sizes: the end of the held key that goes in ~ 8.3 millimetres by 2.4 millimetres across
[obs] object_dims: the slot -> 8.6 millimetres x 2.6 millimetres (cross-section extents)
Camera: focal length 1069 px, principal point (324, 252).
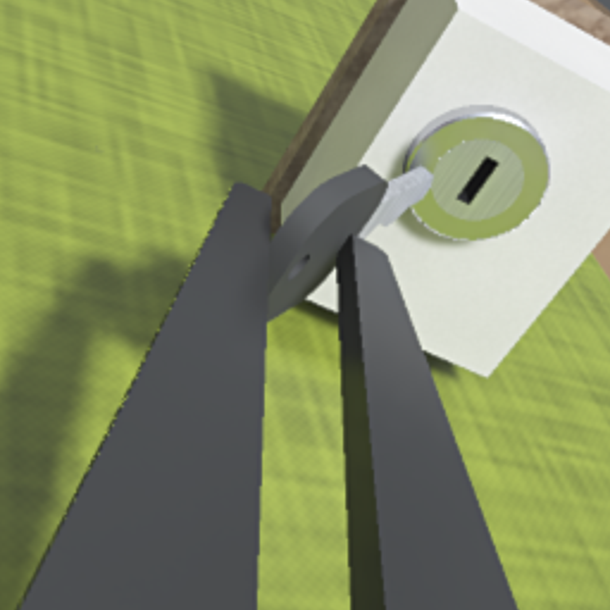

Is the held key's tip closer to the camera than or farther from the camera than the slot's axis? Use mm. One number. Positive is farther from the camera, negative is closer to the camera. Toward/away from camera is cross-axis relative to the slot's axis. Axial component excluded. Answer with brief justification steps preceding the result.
Tip at (420, 187), slot at (477, 180)
Gap along the axis ≈ 2.9 mm
Pushed straight in, it lands at (418, 178)
Its miss has a component of 16.0 px closer to the camera
Scale that way ≈ 5.59 px/mm
Offset = 16.0 / 5.59 = 2.9 mm
Answer: -2.9
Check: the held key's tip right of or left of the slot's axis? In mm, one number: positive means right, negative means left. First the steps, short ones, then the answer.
Tip at (420, 187), slot at (477, 180)
Gap along the axis ≈ 2.9 mm
Pushed straight in, it lands at (418, 178)
Its miss has a component of 56.8 px left
Scale that way ≈ 6.53 px/mm
Offset = 56.8 / 6.53 = 8.7 mm
Answer: -8.7
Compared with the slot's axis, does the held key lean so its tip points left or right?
Right
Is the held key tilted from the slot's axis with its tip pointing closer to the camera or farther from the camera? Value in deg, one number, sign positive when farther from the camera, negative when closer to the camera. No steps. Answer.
+24
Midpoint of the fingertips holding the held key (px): (304, 224)
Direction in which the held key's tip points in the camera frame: [0.46, -0.26, 0.85]
